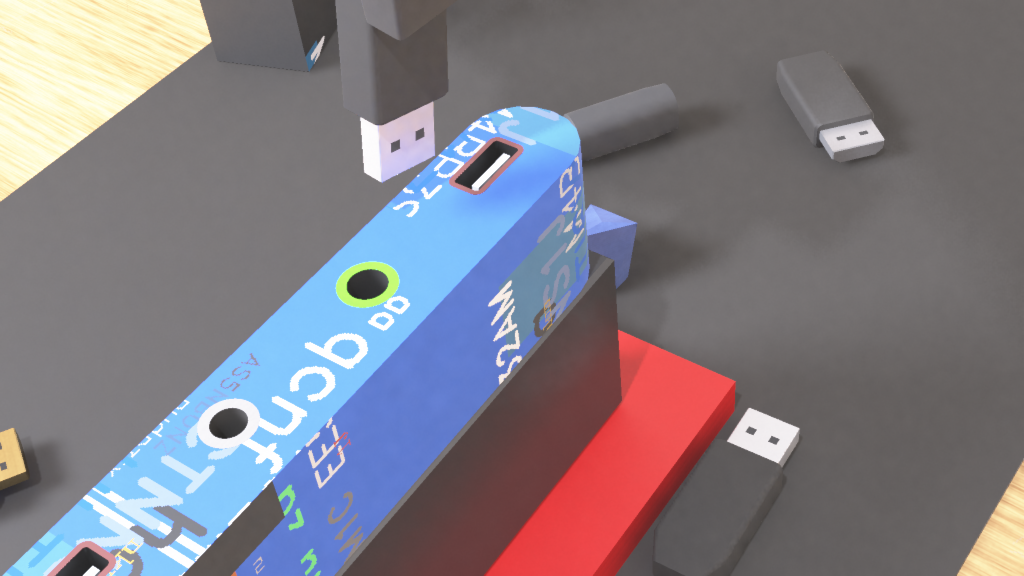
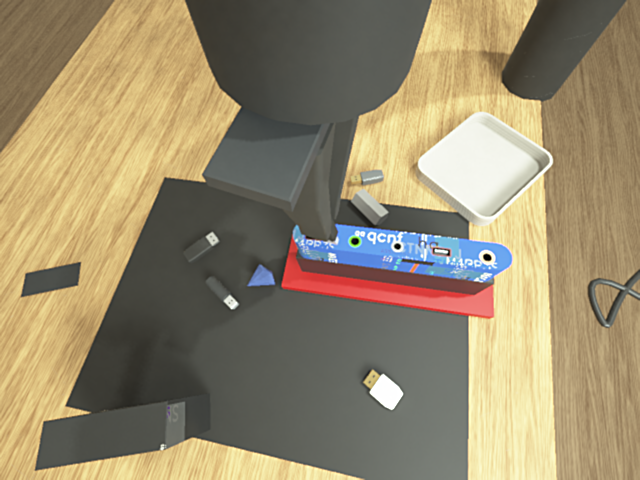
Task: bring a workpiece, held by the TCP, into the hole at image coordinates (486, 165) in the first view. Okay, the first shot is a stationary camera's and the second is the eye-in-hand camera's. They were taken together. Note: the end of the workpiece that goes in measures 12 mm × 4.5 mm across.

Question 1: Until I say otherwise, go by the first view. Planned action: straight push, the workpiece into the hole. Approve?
Not yet. Tilt the workpiece's tail end 6° left and 8° closer to the camera, pivoting on its tip. Twist it 10° counterclockwise, as seen from its tail end. Shift the workpiece 14 mm right and 7 mm farther from the camera. Then guide it straight in.
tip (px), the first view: [400, 164]
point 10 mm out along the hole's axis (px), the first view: [480, 120]
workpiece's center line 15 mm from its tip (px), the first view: [395, 84]
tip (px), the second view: [330, 240]
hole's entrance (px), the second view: [314, 236]
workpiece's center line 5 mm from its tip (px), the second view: [329, 238]
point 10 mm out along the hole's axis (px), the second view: [312, 231]
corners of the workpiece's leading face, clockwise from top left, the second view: [324, 236], [338, 239], [337, 245], [322, 241]
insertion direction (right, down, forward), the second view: [0.07, 0.39, 0.92]
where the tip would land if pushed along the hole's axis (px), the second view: [331, 245]
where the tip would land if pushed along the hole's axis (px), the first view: [408, 205]
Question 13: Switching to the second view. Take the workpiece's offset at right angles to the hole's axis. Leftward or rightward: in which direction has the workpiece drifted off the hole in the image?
Rightward
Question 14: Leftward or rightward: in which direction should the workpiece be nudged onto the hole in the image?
Leftward
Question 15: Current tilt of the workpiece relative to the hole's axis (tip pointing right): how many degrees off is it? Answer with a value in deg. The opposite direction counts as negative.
10
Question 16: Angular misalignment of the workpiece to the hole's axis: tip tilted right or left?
right
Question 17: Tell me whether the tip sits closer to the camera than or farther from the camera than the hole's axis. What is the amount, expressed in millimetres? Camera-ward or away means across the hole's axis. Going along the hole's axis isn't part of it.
10 mm closer
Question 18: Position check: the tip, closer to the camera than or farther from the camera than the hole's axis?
closer
